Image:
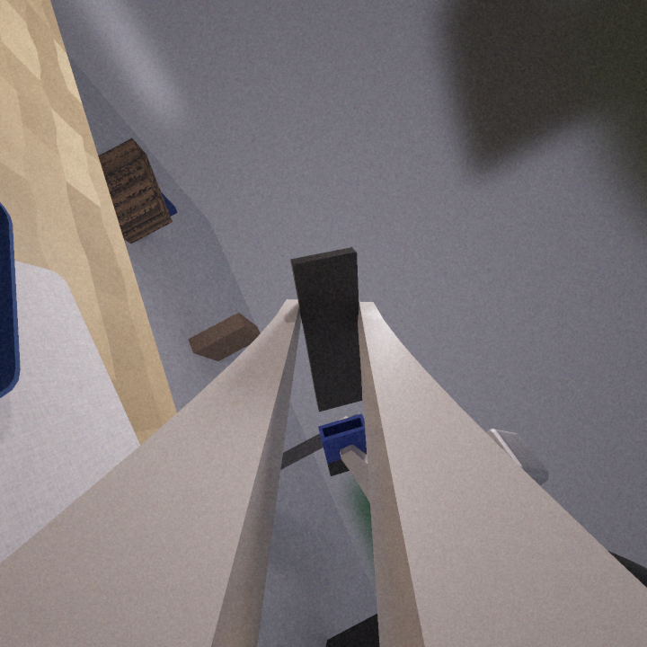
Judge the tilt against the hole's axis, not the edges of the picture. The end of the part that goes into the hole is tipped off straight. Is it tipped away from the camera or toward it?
toward

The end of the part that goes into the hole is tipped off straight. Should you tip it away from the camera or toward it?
away

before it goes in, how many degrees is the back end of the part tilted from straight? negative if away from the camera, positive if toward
-8.0°

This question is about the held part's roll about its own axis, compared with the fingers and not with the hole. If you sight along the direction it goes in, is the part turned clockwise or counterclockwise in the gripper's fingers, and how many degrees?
Counterclockwise, 15.5 degrees
